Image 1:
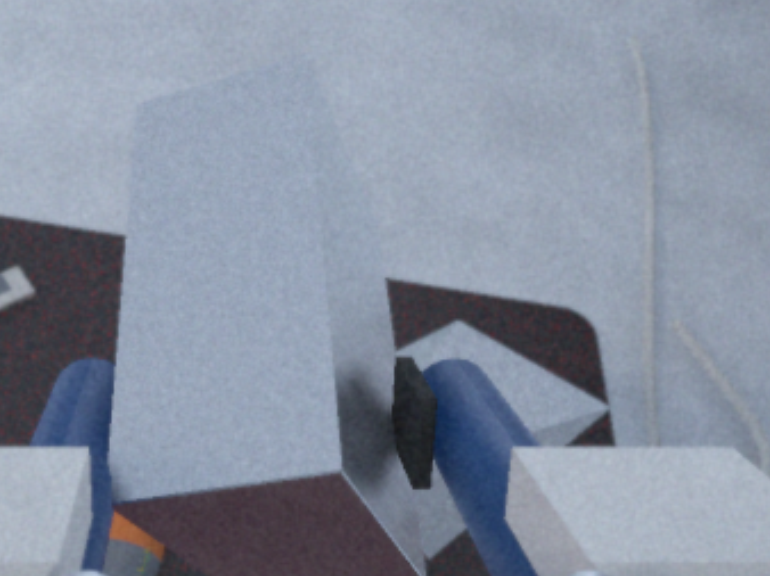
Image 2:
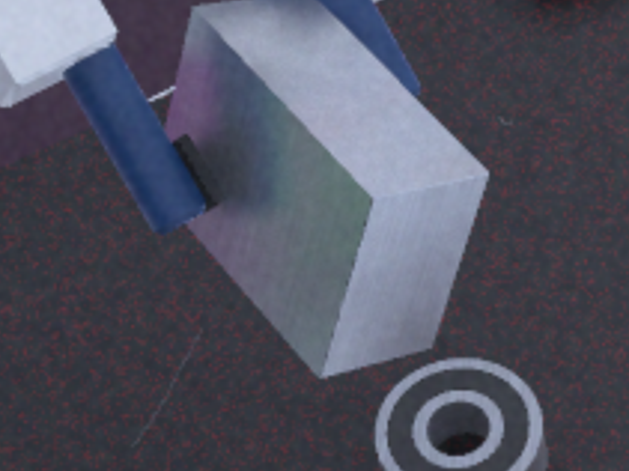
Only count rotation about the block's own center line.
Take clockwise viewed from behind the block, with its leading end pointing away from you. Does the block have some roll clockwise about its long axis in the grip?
No

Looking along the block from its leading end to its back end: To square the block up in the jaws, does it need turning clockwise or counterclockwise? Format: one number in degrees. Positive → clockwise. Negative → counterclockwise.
-22

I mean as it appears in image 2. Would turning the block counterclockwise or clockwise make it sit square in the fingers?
Counterclockwise
